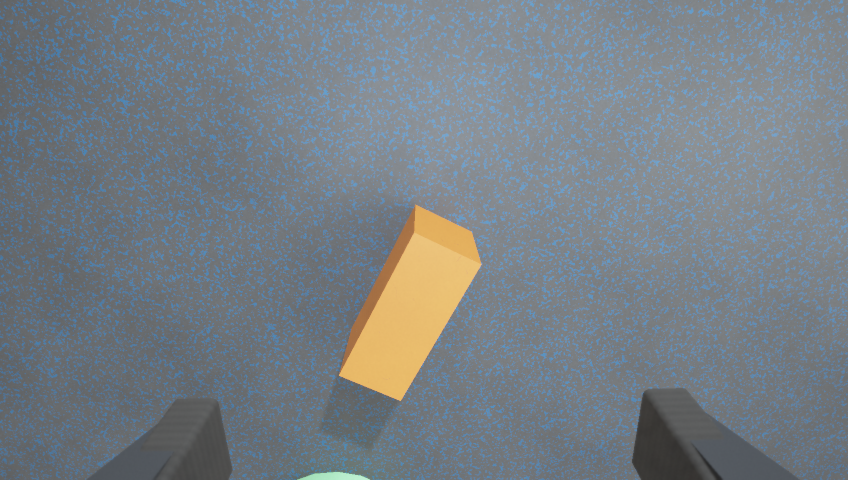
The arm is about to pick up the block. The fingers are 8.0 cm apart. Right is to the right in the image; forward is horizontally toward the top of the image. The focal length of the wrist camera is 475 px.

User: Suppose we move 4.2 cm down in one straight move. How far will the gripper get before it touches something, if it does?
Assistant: All the way

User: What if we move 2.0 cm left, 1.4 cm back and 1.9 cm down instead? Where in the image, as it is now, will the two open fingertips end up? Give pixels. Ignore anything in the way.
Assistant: (183, 426) and (512, 419)

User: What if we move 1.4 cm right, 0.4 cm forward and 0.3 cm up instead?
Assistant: (290, 430) and (720, 421)
